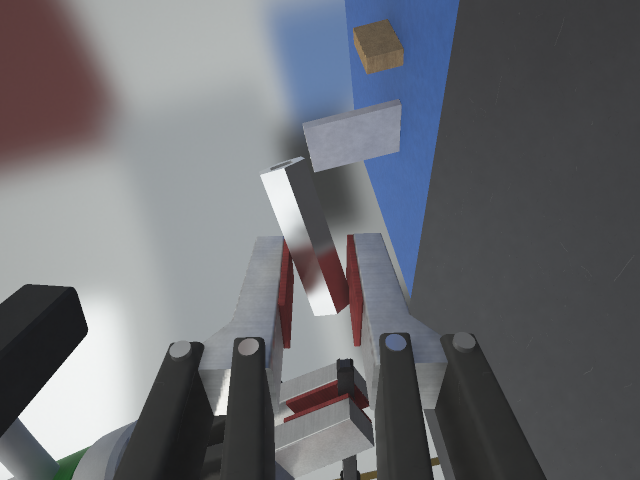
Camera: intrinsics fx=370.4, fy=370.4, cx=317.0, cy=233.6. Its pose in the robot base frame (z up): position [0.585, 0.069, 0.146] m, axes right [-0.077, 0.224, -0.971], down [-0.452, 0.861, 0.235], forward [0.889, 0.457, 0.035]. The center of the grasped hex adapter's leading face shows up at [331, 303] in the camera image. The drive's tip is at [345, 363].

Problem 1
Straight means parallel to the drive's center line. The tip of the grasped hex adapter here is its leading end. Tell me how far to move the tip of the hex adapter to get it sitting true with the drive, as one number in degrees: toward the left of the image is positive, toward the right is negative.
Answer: 15°
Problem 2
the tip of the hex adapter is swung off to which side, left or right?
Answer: right
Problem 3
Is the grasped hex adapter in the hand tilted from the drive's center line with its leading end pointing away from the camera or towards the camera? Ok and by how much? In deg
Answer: Towards, 7°
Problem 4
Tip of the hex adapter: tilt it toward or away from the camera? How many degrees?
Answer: Away, 7°
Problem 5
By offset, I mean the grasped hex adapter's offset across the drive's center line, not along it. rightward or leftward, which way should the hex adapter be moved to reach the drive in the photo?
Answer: rightward
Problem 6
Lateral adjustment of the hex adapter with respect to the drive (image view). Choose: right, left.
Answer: Right
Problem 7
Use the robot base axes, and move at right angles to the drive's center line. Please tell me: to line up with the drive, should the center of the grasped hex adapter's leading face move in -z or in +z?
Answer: -z
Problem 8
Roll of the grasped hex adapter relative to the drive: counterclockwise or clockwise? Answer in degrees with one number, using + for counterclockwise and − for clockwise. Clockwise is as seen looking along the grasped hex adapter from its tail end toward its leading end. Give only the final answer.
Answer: +15
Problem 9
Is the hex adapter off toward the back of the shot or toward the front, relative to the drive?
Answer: Toward the front
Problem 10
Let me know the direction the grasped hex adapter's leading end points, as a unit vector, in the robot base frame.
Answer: [-0.14, 0.99, -0.09]
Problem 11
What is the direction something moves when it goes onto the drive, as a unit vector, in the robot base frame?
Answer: [0.00, 0.99, 0.16]
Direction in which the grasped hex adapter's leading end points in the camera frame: [0.32, 0.89, 0.32]
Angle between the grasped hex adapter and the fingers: 105°
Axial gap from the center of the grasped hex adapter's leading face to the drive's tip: 29.3 mm
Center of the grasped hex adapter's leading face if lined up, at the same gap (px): [342, 300]
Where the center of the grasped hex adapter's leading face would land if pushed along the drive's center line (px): [335, 366]
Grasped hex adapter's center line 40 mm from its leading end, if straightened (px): [324, 192]
